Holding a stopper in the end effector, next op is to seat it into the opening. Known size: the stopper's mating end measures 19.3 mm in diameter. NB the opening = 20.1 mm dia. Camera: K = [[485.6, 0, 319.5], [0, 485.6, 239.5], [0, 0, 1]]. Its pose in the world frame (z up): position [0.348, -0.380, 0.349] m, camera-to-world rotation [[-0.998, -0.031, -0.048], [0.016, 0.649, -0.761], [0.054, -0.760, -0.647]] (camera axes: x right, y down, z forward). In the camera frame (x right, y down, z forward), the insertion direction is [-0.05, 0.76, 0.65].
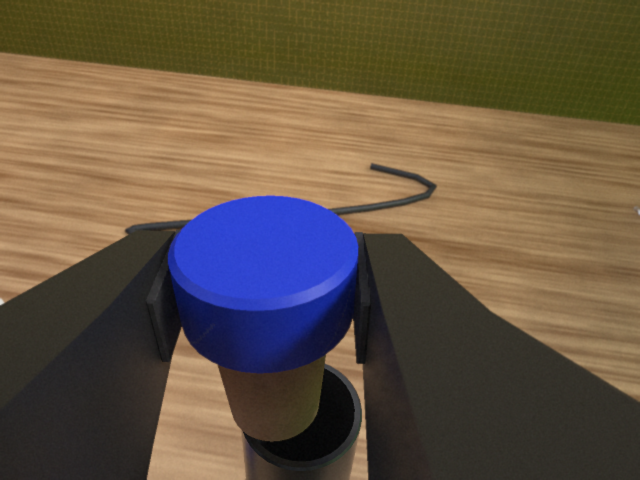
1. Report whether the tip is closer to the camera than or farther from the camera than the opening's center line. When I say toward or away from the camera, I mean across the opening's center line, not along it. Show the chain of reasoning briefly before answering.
Tip at (275, 401), opening at (301, 408)
Gap along the axis ≈ 0.9 mm
Pushed straight in, it lands at (275, 403)
Its miss has a component of 4.4 px farther from the camera
Scale that way ≈ 4.83 px/mm
Offset = 4.4 / 4.83 = 0.9 mm
Answer: farther

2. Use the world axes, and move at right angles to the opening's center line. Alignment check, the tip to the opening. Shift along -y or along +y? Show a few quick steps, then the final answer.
Move right ≈ 4.9 mm, along [-1.00, -0.01, 0.00]
Move farther from the camera ≈ -0.9 mm, along [0.01, -1.00, 0.00]
y: 4.9 × -0.01 + -0.9 × -1.0 = 0.9 mm
Answer: +y

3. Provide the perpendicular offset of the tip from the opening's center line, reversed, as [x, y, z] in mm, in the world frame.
[-4.9, 0.8, 0.0]

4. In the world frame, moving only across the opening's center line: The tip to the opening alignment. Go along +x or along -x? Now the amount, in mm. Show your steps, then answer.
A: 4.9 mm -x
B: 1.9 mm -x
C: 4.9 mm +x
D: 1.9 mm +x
Move right ≈ 4.9 mm, along [-1.00, -0.01, 0.00]
Move farther from the camera ≈ -0.9 mm, along [0.01, -1.00, 0.00]
x: 4.9 × -1.0 + -0.9 × 0.01 = -4.9 mm
Answer: A

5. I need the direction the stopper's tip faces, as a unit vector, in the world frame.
[-0.04, 0.09, -1.00]

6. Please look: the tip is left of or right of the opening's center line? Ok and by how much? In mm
4.9 mm left

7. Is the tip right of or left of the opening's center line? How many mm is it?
4.9 mm left

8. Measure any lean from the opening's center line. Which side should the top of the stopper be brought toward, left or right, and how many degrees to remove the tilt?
Right, 2°

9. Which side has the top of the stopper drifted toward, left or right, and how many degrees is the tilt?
Left, 2°

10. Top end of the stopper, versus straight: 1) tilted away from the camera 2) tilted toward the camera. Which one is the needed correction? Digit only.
2

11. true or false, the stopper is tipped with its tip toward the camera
true

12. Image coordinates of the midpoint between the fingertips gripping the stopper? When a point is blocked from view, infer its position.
(271, 260)

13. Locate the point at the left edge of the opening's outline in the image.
(247, 408)

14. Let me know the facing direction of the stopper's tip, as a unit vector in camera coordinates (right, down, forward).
[-0.01, 0.81, 0.58]

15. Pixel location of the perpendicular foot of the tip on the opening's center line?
(301, 405)
